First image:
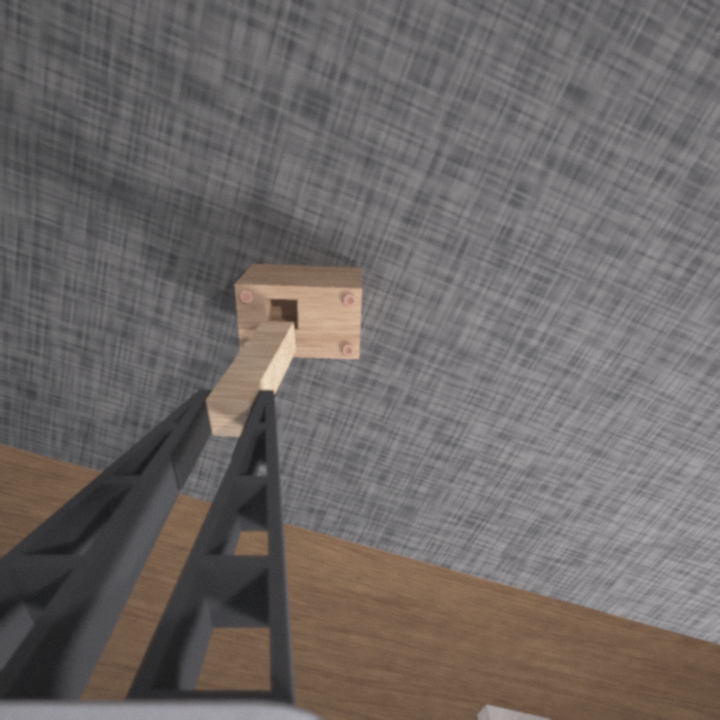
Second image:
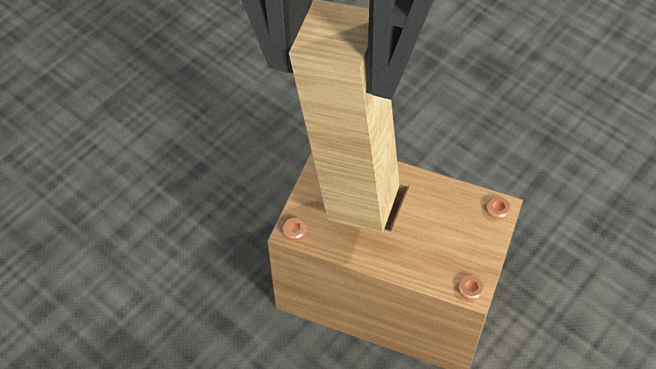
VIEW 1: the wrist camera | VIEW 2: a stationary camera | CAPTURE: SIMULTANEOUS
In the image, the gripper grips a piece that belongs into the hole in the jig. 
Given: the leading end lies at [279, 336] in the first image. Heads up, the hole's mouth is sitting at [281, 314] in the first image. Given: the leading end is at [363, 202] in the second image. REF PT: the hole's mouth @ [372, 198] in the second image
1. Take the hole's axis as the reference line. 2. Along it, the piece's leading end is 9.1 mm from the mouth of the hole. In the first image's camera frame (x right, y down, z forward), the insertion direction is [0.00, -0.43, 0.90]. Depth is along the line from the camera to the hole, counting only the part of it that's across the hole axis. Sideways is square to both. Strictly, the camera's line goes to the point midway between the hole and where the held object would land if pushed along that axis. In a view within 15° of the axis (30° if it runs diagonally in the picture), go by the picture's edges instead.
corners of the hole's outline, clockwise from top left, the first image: [264, 298], [296, 299], [297, 329], [266, 328]
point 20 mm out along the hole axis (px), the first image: [274, 329]
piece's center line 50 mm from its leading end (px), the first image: [245, 393]
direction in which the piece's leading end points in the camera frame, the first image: [0.09, -0.48, 0.87]
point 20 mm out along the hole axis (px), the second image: [374, 156]
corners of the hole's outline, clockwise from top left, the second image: [356, 169], [407, 185], [389, 229], [336, 212]
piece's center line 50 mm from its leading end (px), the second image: [344, 82]
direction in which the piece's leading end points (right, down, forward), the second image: [0.12, 0.53, 0.84]
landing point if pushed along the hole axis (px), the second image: [363, 220]
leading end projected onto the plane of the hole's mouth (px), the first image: [282, 329]

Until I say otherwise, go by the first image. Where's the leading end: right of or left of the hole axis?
right

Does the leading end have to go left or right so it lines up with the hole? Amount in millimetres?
left, 3.1 mm

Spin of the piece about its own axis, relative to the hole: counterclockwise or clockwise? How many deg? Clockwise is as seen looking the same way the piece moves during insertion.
counterclockwise, 2 deg

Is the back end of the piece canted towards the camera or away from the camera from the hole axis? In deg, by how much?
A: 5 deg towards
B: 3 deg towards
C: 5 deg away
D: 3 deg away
C

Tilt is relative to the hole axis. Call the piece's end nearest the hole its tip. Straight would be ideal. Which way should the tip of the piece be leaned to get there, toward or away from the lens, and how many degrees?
Away from the lens, 5°

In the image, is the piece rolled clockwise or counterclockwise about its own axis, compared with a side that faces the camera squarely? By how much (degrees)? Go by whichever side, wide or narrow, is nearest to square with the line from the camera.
counterclockwise, 32 deg

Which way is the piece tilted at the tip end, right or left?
Right

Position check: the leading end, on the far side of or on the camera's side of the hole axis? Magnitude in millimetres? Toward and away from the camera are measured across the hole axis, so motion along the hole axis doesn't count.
far side, 6.9 mm

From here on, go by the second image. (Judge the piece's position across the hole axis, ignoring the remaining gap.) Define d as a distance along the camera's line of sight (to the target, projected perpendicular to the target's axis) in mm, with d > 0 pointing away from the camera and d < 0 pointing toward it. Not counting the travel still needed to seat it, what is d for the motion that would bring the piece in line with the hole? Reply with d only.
7.3
